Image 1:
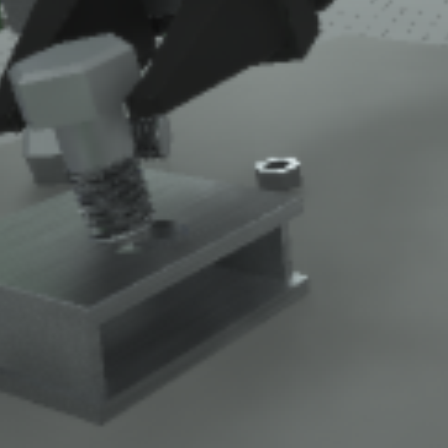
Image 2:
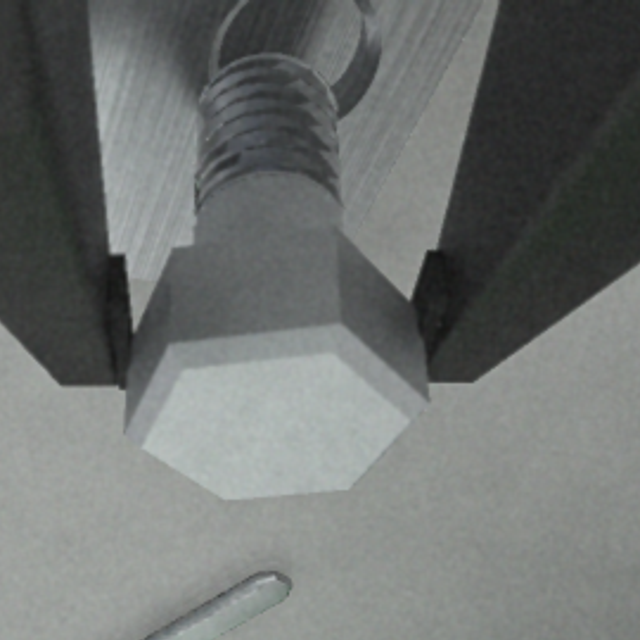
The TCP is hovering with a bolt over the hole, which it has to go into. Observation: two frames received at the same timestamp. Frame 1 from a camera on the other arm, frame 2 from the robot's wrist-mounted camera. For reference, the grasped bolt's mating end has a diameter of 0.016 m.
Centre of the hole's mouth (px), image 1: [146, 235]
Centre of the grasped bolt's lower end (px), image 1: [122, 228]
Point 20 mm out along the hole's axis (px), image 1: [137, 153]
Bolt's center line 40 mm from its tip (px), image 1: [72, 66]
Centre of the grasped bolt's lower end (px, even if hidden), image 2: [265, 112]
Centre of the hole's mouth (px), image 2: [294, 62]
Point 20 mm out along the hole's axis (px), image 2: [330, 177]
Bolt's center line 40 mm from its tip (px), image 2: [272, 406]
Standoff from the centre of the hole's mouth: 3 mm
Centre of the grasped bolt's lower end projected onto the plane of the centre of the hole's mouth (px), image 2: [260, 95]
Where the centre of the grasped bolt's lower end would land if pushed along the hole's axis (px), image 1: [124, 241]
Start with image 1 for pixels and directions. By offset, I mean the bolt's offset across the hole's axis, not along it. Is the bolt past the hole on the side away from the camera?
No
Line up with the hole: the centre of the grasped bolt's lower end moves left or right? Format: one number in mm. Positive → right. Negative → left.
5
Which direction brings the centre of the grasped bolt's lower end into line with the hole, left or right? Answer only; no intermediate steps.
Right
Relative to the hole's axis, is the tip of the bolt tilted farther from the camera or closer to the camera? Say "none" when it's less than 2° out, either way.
none
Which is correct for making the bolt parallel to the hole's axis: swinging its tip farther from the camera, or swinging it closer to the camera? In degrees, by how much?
Closer, 1°
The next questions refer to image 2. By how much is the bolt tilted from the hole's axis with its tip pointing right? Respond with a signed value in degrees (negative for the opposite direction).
10
